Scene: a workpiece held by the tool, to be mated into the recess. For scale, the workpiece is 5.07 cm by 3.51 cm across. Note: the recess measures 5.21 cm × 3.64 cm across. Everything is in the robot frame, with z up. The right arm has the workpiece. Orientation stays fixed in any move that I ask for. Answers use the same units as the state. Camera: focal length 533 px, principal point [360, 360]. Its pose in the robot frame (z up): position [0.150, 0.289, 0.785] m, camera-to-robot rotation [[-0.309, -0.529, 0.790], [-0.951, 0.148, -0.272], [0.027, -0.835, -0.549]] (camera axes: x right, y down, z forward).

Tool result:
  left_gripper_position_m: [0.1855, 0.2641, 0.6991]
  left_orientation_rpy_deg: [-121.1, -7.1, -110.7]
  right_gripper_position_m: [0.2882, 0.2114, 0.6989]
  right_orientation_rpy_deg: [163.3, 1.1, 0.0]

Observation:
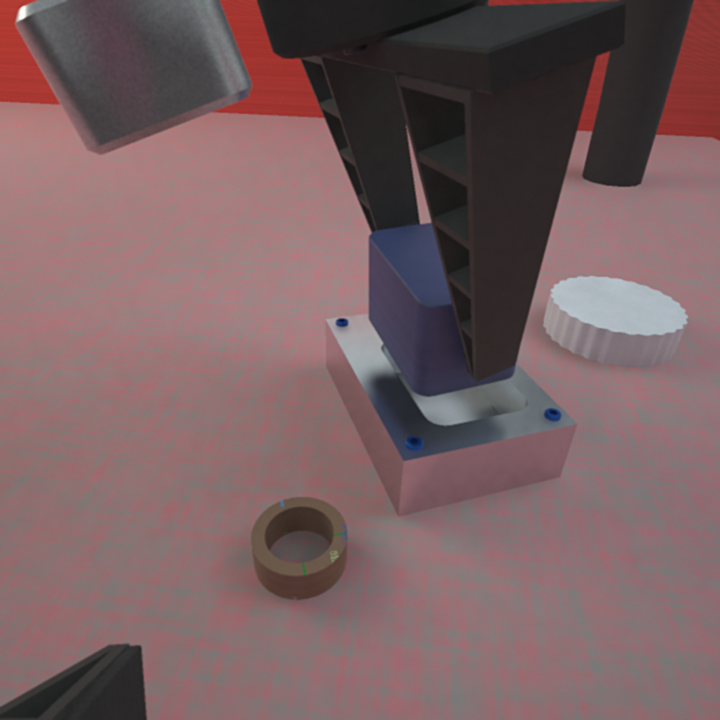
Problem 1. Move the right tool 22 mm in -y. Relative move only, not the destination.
[0.0000, -0.0220, 0.0000]
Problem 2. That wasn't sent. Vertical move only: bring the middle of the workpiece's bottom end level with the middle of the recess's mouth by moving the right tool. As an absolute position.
[0.2882, 0.2114, 0.6868]
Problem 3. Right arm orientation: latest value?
[163.3, 1.1, 0.0]
